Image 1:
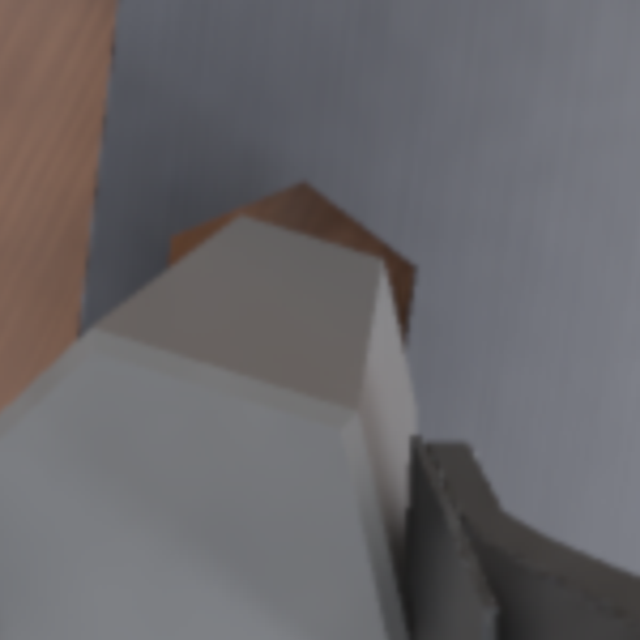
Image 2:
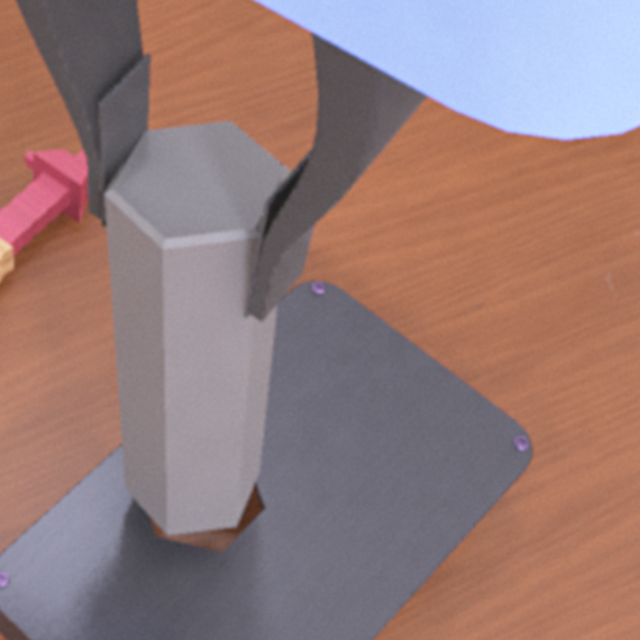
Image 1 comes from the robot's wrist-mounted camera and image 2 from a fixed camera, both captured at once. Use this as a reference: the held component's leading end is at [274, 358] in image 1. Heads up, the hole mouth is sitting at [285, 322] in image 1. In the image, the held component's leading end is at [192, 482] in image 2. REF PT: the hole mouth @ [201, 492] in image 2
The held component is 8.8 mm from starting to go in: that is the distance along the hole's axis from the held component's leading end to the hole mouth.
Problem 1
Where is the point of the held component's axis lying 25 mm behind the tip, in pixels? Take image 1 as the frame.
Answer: [257, 391]

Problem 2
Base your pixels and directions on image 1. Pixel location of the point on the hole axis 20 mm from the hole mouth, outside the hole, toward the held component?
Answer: [296, 348]

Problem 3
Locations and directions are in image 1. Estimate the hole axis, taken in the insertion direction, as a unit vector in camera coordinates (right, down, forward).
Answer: [0.01, -0.15, 0.99]

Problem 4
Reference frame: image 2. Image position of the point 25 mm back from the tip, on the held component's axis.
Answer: [193, 427]

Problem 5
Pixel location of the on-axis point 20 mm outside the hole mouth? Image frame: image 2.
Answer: [209, 457]

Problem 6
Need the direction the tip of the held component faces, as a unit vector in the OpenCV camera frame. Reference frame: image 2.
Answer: [0.05, 0.54, 0.84]

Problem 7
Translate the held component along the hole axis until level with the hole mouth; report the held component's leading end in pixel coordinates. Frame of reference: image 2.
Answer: [188, 497]

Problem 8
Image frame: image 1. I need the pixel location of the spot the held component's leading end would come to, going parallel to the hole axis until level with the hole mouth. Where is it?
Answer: [270, 346]

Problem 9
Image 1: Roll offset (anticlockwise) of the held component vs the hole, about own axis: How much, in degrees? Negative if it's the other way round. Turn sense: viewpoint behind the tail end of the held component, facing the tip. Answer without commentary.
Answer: 20

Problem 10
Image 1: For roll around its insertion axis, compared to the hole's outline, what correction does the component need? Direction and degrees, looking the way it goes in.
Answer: Clockwise 20°

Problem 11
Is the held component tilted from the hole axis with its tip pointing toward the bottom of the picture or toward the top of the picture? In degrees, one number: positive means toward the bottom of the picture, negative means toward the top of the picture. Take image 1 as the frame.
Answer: 1

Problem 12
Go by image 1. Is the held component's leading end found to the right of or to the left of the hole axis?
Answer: Left

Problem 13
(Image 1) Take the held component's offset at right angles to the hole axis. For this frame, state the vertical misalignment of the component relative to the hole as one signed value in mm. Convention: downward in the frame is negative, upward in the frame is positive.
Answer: -3 mm

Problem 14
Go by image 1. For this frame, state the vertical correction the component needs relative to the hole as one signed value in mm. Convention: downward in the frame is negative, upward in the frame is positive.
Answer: +3 mm

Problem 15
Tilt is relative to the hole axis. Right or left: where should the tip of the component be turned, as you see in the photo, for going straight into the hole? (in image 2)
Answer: left
